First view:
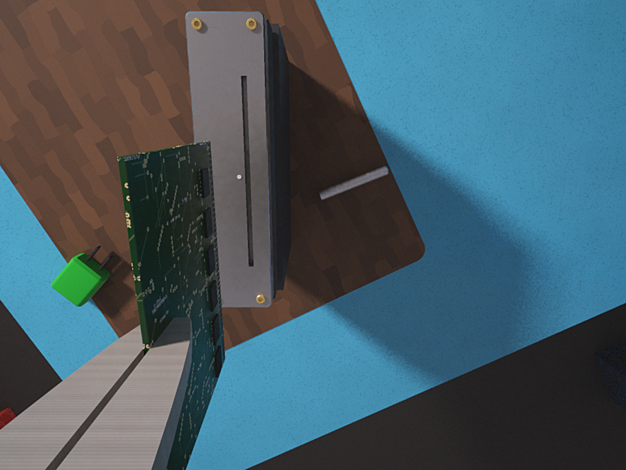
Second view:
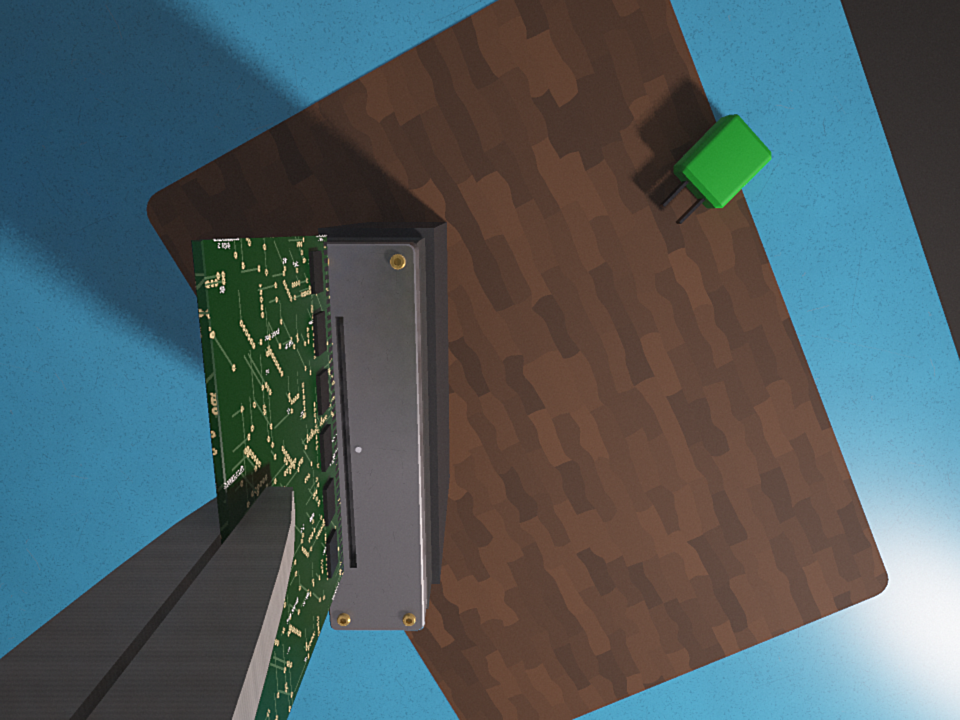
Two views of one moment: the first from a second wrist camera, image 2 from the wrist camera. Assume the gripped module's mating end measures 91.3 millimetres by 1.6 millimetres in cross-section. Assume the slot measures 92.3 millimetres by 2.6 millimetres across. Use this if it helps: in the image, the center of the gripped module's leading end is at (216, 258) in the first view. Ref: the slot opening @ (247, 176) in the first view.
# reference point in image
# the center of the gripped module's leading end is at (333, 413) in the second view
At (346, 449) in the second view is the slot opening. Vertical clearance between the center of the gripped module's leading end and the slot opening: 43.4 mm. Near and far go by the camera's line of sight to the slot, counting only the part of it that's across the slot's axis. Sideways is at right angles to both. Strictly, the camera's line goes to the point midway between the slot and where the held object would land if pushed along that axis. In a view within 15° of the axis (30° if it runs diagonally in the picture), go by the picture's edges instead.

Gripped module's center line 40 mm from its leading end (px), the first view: (186, 303)
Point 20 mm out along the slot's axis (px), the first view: (240, 181)
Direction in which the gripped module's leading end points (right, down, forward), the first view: [0.00, -0.28, 0.96]
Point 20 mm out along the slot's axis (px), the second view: (333, 474)
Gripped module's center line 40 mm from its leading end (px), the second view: (286, 473)
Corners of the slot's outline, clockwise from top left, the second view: (335, 320), (343, 320), (356, 564), (349, 564)
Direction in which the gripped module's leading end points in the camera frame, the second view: [0.00, -0.22, 0.98]
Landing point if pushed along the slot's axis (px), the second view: (362, 370)
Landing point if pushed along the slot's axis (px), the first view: (236, 232)

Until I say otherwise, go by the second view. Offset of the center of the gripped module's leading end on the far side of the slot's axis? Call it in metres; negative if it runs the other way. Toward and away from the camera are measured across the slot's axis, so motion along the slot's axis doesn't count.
-0.028

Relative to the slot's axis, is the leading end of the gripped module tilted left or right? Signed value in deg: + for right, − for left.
1.0
